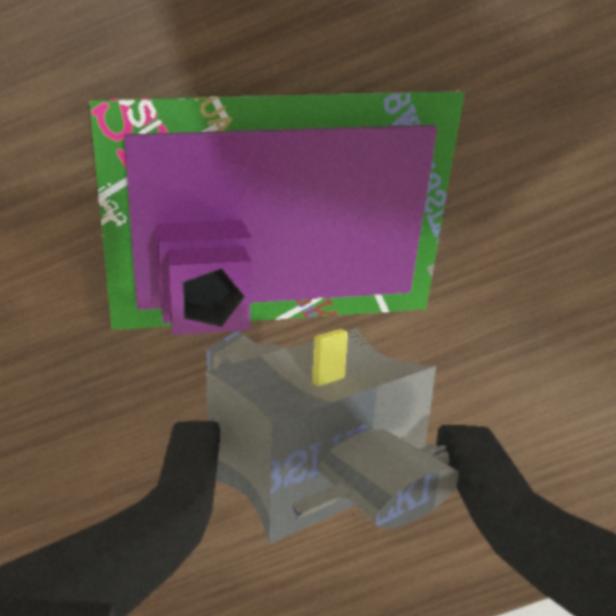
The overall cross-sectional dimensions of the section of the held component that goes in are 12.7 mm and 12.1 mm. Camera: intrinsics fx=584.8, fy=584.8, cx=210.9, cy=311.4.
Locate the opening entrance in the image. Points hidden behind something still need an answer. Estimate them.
(211, 298)

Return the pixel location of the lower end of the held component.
(227, 359)

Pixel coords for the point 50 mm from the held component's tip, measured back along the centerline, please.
(405, 487)

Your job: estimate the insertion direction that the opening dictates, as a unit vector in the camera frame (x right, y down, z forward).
[-0.12, -0.45, 0.88]

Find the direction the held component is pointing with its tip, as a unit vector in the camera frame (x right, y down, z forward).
[-0.50, -0.31, 0.81]

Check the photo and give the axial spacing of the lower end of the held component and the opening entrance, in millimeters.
20.1 mm

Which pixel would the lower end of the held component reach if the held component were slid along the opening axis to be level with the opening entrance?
(215, 316)

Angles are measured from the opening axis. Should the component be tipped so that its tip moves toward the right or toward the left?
Its tip should move toward the right.

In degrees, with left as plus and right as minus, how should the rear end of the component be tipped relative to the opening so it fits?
+23°

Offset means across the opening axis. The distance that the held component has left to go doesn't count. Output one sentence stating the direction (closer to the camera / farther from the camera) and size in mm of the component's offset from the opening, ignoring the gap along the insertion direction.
The component is 5.0 mm farther from the camera.

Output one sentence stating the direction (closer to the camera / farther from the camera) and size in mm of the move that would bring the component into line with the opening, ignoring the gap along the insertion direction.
Move it 5.0 mm closer to the camera.
